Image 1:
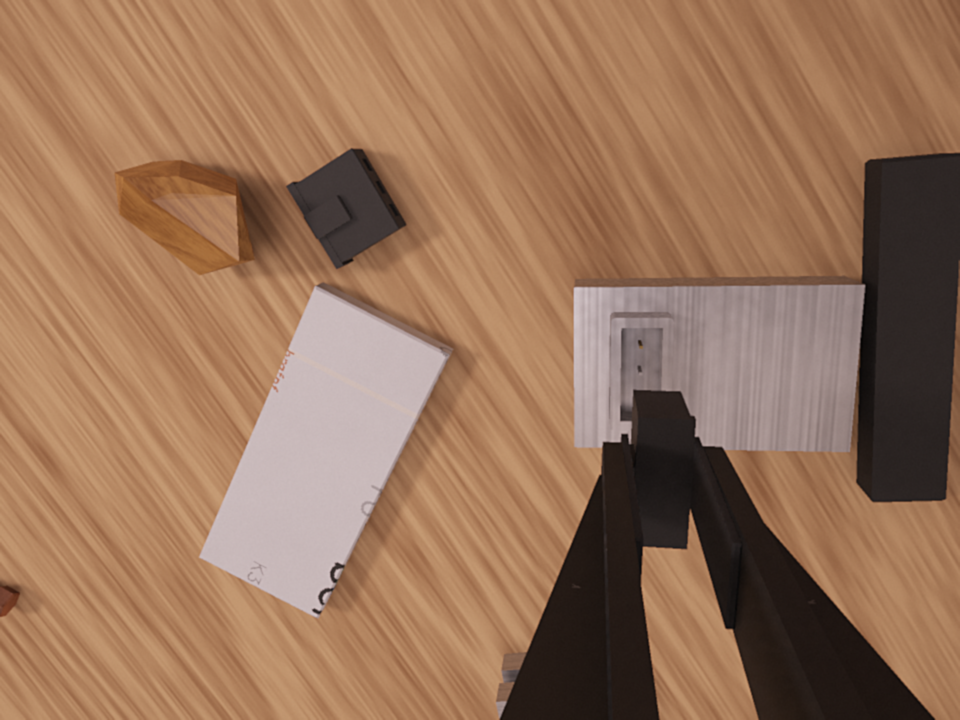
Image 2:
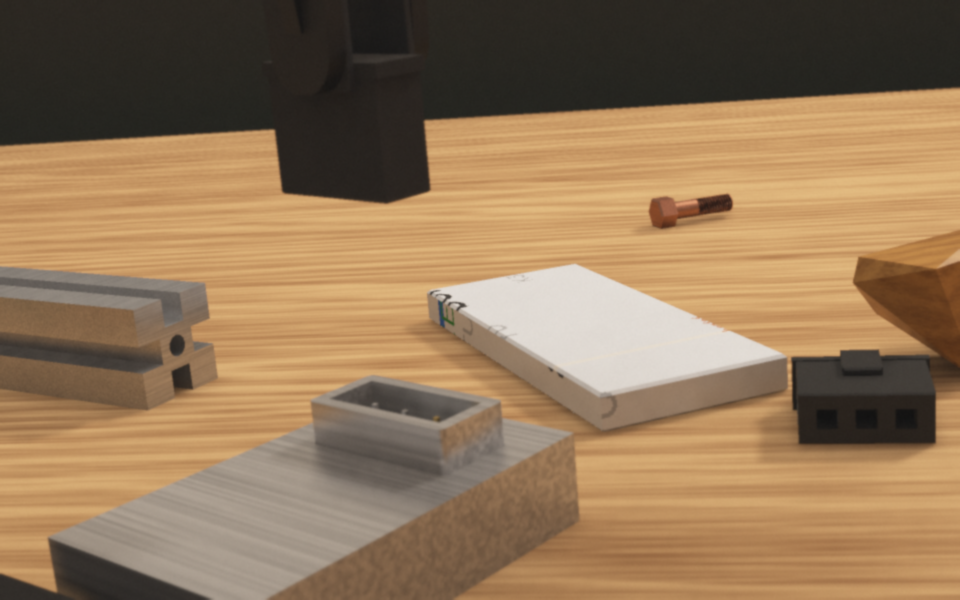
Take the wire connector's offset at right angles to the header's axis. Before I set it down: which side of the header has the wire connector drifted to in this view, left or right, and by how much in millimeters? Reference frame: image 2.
Left, 4 millimeters

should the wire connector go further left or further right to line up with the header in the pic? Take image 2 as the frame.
further right

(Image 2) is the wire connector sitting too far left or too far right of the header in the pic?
too far left

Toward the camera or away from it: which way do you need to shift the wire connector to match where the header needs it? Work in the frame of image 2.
Toward
